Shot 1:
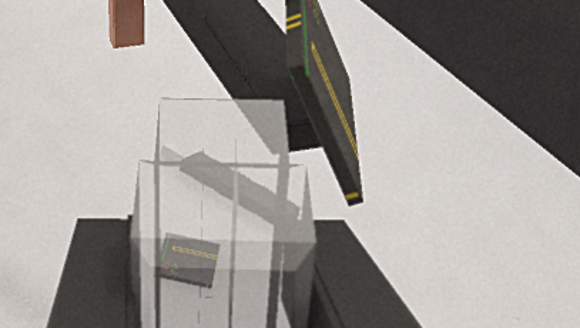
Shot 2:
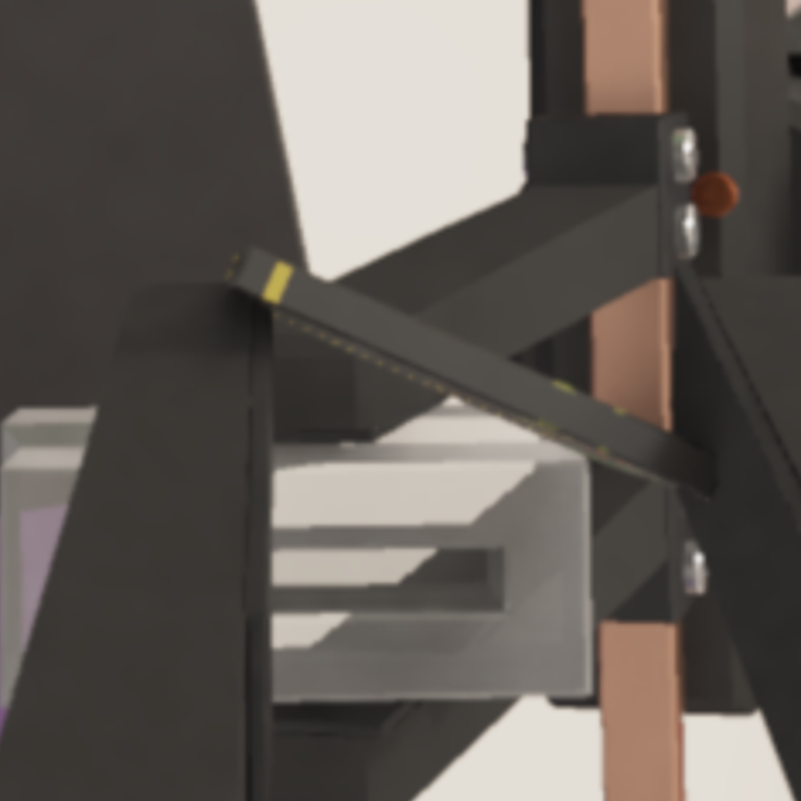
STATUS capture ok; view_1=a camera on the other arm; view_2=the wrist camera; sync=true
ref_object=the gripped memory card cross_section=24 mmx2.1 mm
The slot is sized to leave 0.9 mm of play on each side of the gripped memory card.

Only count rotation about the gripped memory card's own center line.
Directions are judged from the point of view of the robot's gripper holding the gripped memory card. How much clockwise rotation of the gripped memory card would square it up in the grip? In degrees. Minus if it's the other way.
-24

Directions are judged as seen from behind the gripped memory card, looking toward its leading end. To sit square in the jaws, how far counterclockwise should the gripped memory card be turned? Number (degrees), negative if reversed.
24

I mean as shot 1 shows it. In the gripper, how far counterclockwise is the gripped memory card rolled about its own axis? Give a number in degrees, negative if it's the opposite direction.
24
